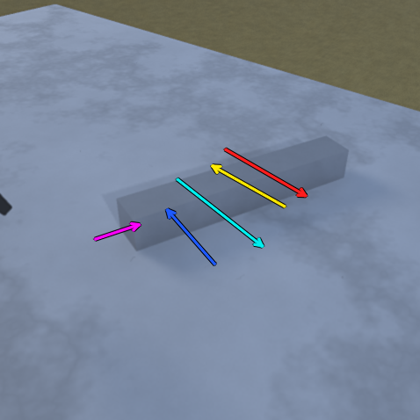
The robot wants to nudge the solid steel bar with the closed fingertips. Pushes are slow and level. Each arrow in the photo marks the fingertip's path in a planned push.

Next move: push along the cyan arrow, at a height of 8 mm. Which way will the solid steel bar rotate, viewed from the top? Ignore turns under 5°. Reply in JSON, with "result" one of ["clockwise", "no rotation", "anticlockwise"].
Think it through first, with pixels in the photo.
The push goes from (177, 179) to (262, 245).
In the photo, it goes mostly right.
The center of mass is at (242, 186).
The push's line passes below the center of mass.
Pushing right, below the center of mass, turns it counterclockwise.
Answer: {"result": "anticlockwise"}
